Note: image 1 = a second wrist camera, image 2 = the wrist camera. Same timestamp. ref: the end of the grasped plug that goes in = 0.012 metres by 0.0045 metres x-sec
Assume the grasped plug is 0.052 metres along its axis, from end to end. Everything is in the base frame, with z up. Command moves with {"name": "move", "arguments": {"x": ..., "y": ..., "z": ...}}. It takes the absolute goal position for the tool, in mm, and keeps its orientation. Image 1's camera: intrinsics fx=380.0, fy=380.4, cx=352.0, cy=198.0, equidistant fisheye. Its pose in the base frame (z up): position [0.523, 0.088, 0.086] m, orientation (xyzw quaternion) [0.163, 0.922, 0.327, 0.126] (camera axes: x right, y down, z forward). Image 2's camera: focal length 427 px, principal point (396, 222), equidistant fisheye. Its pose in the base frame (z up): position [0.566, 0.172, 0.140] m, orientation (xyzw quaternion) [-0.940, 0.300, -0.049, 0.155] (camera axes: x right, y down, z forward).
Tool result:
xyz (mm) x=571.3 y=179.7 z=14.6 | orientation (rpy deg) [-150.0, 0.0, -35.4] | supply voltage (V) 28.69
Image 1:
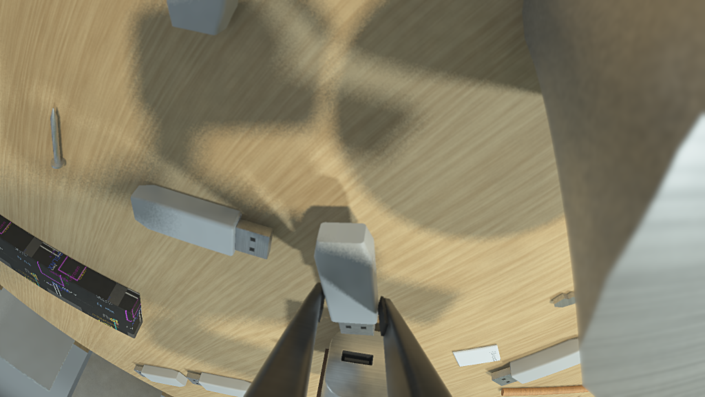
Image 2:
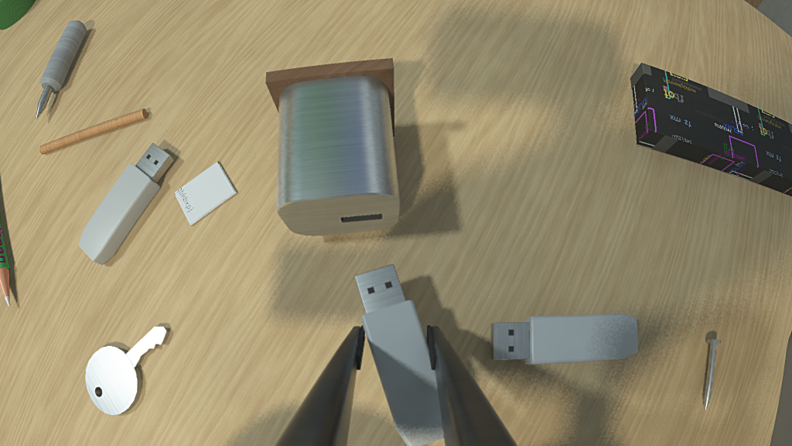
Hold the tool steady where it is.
{"name": "move", "arguments": {"x": 571.3, "y": 179.7, "z": 14.6}}
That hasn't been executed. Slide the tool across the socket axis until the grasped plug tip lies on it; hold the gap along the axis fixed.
{"name": "move", "arguments": {"x": 569.3, "y": 180.9, "z": 18.8}}
